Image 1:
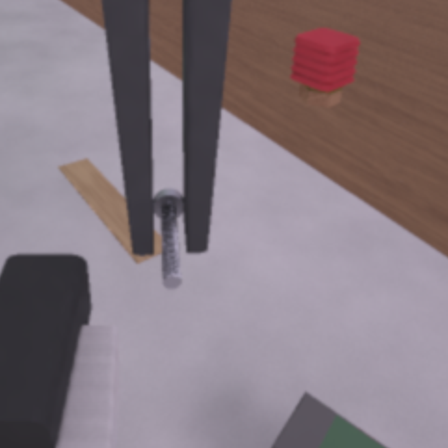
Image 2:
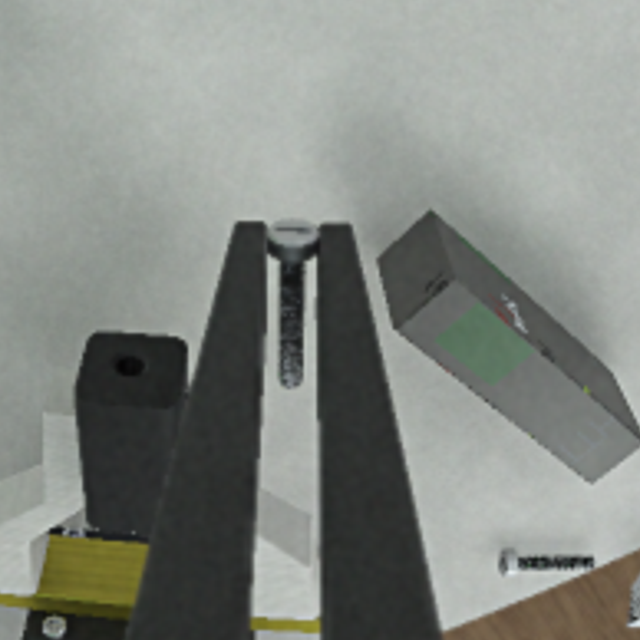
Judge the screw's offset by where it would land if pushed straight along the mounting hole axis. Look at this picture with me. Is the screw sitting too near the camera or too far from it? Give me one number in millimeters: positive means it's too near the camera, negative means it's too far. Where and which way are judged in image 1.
+6.4 mm
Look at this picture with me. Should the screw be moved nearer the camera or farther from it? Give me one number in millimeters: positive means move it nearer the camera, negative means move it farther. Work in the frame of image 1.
-6.4 mm
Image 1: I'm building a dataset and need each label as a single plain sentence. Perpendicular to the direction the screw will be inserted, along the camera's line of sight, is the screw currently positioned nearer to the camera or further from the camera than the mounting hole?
It is positioned nearer to the camera.
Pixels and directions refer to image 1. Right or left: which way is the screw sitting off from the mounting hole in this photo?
right
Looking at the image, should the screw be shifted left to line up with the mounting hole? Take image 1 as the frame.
Yes
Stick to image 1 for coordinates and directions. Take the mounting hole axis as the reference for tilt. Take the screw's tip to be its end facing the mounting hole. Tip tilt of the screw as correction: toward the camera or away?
As correction, the tip should be tilted 5° away from the camera.
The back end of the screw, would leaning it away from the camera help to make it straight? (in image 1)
No
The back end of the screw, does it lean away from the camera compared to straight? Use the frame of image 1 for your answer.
Yes
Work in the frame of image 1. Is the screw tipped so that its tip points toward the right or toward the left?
Its tip points toward the right.
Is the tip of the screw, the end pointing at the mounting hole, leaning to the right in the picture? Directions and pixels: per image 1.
Yes
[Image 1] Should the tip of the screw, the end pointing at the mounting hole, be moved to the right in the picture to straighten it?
No
